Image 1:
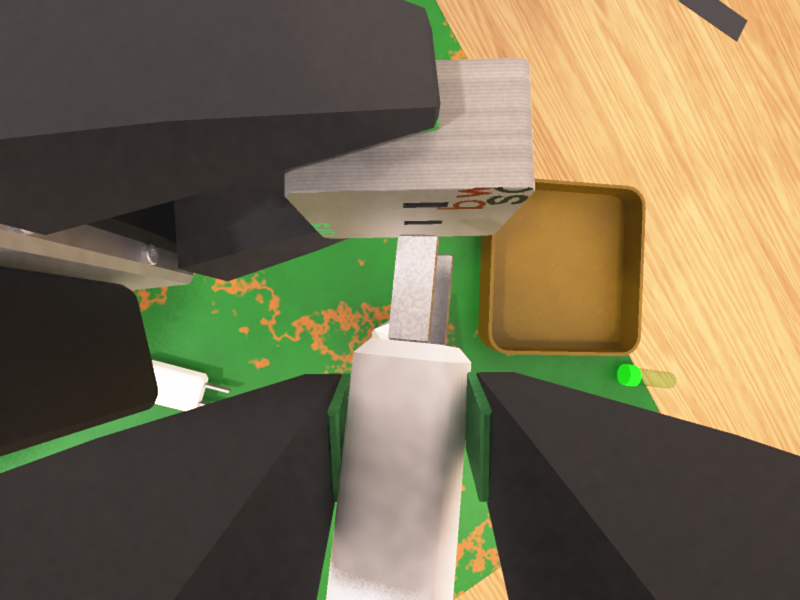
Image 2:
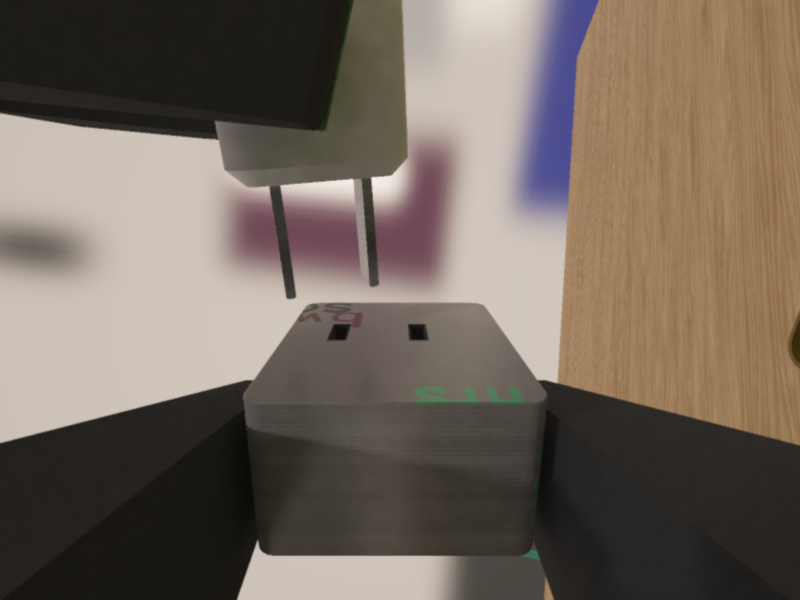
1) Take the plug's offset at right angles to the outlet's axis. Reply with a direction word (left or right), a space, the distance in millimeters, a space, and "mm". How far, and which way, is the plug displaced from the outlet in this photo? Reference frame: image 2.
left 7.5 mm
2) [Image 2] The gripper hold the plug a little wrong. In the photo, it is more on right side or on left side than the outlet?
Left side
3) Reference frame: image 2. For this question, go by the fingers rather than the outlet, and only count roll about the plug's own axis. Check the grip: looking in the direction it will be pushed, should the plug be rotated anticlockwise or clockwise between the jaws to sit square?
It should be rotated clockwise between the jaws.
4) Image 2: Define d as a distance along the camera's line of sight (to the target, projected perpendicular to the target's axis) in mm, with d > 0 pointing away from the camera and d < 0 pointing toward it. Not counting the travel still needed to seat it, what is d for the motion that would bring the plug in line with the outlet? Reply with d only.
-1.0
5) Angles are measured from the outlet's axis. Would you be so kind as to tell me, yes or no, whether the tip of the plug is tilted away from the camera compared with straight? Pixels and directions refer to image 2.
Yes
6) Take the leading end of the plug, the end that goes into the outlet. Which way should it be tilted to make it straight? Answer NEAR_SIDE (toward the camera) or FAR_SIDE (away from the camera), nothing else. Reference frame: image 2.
NEAR_SIDE
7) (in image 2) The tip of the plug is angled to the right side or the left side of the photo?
It is angled to the right side.
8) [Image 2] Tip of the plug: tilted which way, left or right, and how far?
4° to the right
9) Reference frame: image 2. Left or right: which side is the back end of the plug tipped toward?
Left
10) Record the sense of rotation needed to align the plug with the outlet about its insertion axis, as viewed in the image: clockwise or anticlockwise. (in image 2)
clockwise
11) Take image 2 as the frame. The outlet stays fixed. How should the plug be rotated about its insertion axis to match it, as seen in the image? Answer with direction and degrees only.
clockwise 16 degrees
